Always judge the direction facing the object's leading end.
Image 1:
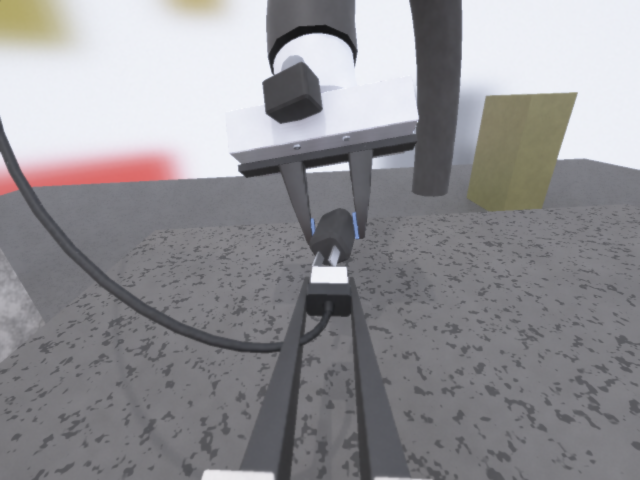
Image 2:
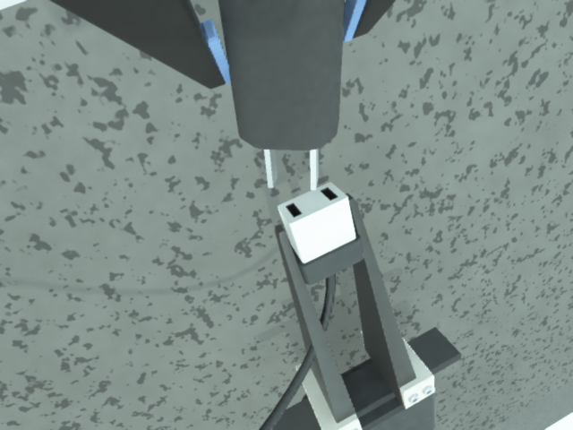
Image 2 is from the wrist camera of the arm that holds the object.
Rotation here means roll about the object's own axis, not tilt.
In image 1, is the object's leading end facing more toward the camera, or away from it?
toward
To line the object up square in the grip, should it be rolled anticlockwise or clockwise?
clockwise
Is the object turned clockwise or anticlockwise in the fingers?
anticlockwise
